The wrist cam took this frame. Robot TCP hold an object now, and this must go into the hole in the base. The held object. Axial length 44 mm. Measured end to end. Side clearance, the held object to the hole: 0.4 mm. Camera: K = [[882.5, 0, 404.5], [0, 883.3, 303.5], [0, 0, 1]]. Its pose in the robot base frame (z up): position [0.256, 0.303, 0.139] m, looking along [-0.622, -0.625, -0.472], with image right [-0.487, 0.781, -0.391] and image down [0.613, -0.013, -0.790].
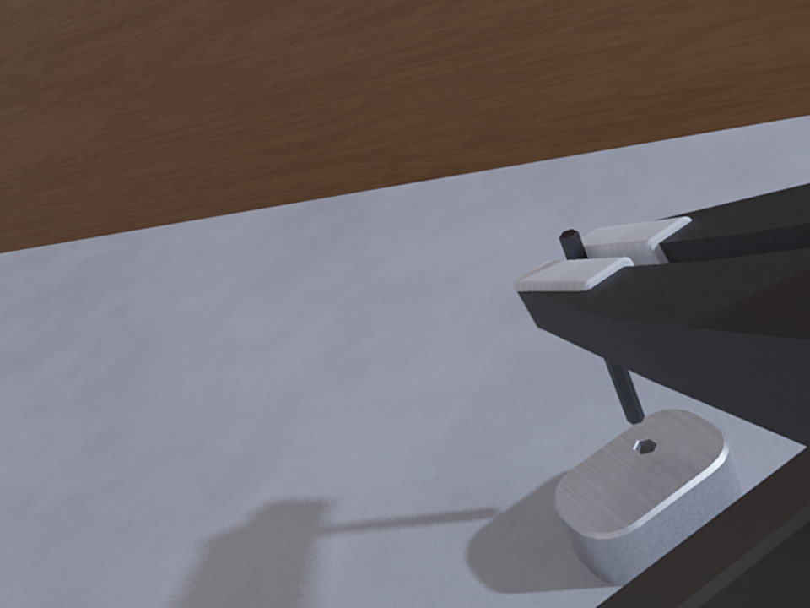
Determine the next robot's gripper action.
It's lined up and straight, so guide it straight in.

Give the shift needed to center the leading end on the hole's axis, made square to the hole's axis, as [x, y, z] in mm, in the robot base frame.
[-0.1, -0.2, 0.0]

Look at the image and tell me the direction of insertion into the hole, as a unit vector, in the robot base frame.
[0.00, 0.00, -1.00]

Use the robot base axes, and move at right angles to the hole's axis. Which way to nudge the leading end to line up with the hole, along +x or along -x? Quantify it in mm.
0.1 mm -x

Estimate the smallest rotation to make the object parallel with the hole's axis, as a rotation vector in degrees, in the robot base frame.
[0, 0, 0]
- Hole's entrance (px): [645, 445]
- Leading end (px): [636, 419]
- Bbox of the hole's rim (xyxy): [635, 438, 656, 453]
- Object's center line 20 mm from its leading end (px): [607, 340]
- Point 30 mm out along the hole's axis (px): [602, 329]
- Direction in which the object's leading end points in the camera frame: [0.39, 0.79, 0.47]
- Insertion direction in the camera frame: [0.39, 0.79, 0.47]
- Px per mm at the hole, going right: 5.1
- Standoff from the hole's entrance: 7.4 mm
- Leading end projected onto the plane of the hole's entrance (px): [646, 446]
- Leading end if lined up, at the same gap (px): [635, 418]
